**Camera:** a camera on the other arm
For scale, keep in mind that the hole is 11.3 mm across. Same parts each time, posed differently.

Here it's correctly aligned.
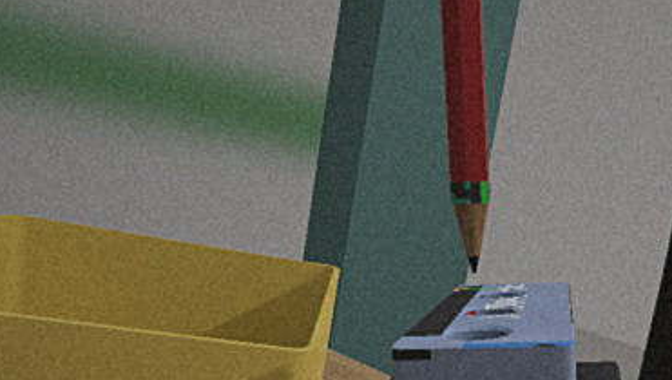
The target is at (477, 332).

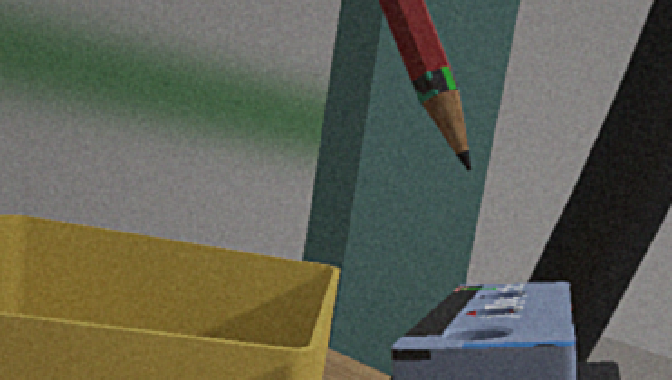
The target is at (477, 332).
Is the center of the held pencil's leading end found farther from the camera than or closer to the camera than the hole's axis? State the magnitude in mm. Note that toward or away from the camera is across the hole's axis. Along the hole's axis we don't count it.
Closer, 5 mm
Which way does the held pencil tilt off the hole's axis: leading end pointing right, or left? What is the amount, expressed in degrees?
Right, 19.5°

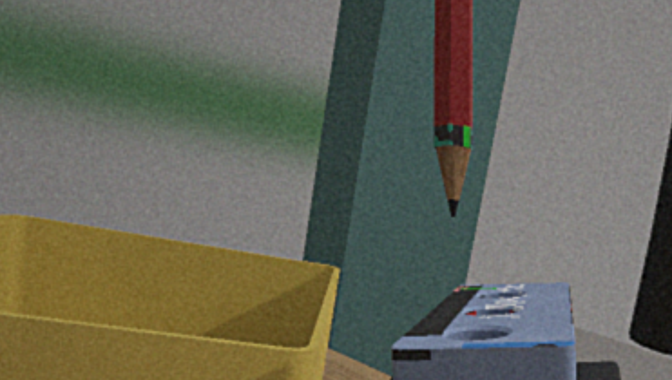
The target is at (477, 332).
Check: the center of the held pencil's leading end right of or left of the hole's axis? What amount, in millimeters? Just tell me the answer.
Left, 3 mm
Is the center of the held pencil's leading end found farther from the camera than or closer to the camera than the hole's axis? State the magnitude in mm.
Farther, 5 mm
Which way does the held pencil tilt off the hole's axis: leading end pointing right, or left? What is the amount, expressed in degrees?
Left, 3.0°

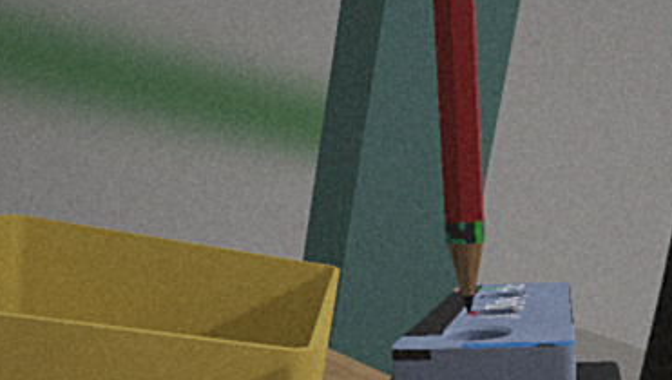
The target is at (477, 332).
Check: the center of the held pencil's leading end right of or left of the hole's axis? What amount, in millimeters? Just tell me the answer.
Left, 1 mm
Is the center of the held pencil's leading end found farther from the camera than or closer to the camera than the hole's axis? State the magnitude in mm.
Closer, 1 mm
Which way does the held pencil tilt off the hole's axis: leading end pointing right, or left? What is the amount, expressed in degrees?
0.0°

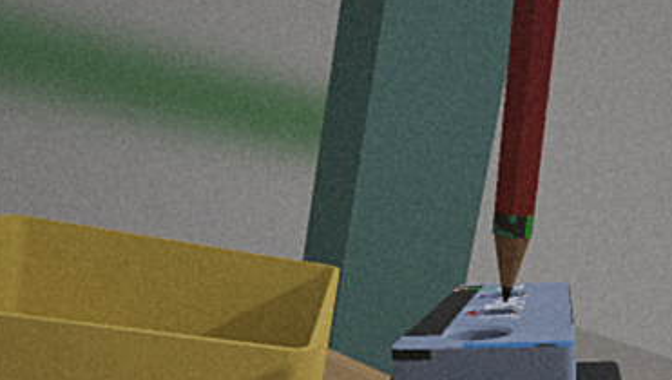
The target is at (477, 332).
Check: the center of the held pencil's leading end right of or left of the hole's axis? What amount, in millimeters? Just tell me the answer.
Right, 5 mm
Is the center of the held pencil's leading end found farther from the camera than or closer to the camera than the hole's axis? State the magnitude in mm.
Closer, 7 mm
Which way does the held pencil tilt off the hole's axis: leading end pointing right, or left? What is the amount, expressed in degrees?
Left, 7.3°

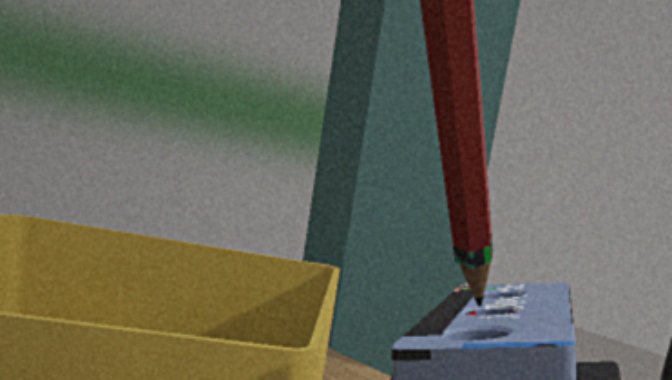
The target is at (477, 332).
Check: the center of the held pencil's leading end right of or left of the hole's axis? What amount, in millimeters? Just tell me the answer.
Right, 1 mm
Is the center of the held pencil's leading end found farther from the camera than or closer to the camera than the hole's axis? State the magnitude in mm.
Farther, 5 mm
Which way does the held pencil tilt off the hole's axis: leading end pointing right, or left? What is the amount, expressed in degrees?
Right, 2.6°

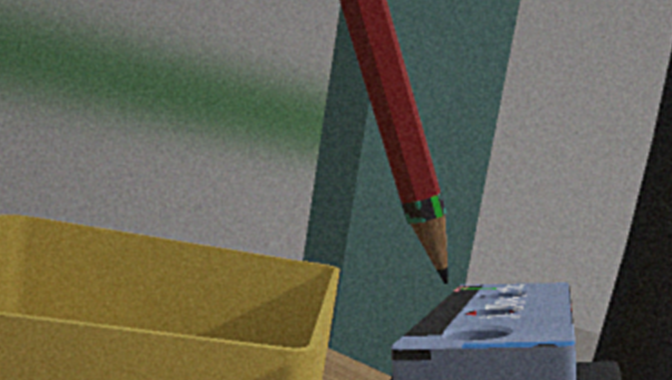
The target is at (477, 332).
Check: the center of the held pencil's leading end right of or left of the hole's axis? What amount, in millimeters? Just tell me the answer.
Left, 5 mm
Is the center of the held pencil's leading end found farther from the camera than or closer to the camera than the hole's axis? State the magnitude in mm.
Farther, 2 mm
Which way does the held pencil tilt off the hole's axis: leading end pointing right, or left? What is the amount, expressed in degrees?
Right, 12.5°

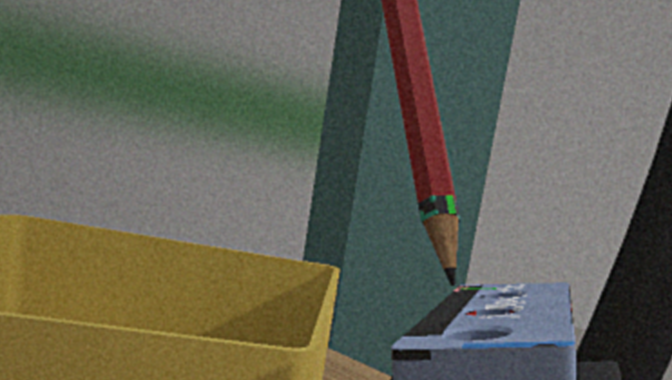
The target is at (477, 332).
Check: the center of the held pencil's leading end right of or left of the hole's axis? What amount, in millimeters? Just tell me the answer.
Left, 4 mm
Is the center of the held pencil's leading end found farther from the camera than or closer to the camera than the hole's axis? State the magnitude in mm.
Closer, 2 mm
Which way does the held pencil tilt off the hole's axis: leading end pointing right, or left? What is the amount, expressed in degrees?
Right, 7.6°
